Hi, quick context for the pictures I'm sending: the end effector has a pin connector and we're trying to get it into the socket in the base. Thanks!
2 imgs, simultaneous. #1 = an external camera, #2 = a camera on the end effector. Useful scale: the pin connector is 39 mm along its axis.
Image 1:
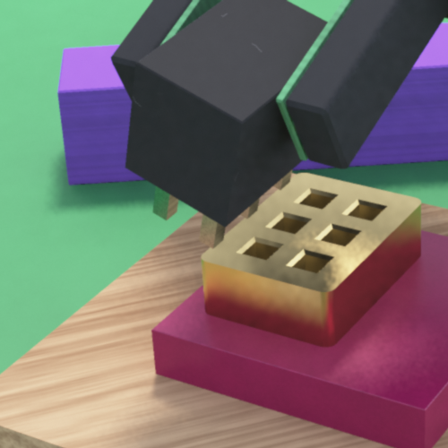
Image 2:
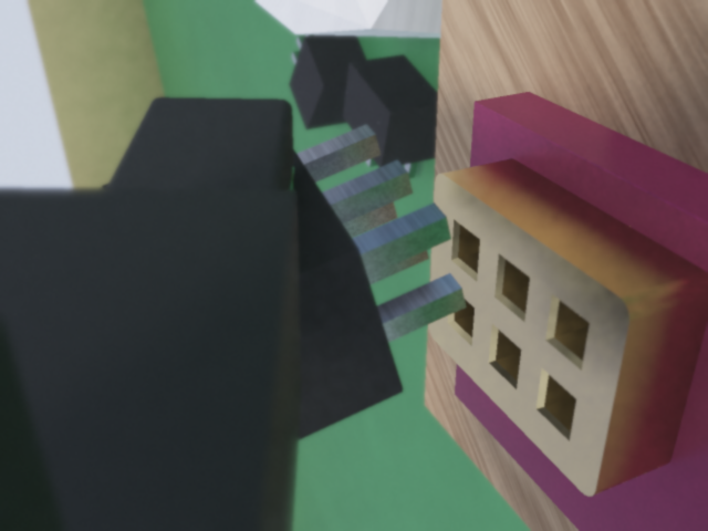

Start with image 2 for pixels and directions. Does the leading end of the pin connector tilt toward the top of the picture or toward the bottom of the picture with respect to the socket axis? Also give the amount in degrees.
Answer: Up, 9°
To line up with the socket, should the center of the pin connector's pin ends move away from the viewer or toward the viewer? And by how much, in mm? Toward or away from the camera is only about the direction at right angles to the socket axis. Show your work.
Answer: Image 2: leading end at (413, 210), socket at (507, 322)
Image 1: leading end at (222, 197), socket at (313, 228)
Let g be the gap along the axis, d the offset away from image 2's camera, and s the offset downward in image 2
s ≈ -18.8 mm
In image 2 it looks 7.6 mm out along the axis: 0.86 g + 0.51 d + 0.05 s = 7.6
In image 1 it looks 7.3 mm out along the axis: 0.87 g - 0.49 d + 0.04 s = 7.3
Solving: g = 9.6 mm, d = 0.6 mm
So: Toward, 0.6 mm
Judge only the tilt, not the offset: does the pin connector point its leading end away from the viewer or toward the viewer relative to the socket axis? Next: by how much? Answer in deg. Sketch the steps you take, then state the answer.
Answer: If it were straight, the pin connector would be seen about 63° from end-on
It's seen about 78° from end-on
Its rear end leans 78 - 63 = 15° away from the viewer, so its leading end points toward the viewer
So: Toward, 15°
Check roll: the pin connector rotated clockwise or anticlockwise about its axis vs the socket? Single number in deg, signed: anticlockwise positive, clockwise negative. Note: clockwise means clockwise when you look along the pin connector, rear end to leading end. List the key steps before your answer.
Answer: Across its leading end, its midline runs from (402, 165) to (424, 252)
Matched to the socket, that would run from (401, 163) to (425, 254)
So it's rolled about 4° clockwise
So: -4
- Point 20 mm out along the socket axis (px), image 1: (310, 144)
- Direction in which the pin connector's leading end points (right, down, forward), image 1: [-0.11, 0.68, 0.73]
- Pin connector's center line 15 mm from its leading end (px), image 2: (316, 253)
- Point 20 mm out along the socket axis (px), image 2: (384, 360)
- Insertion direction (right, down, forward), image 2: [0.90, -0.23, 0.37]
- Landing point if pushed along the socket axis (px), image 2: (472, 197)
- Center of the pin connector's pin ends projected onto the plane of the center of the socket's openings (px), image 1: (225, 237)
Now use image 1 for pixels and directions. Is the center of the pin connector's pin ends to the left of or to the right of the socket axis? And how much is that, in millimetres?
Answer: Left, 18.8 mm
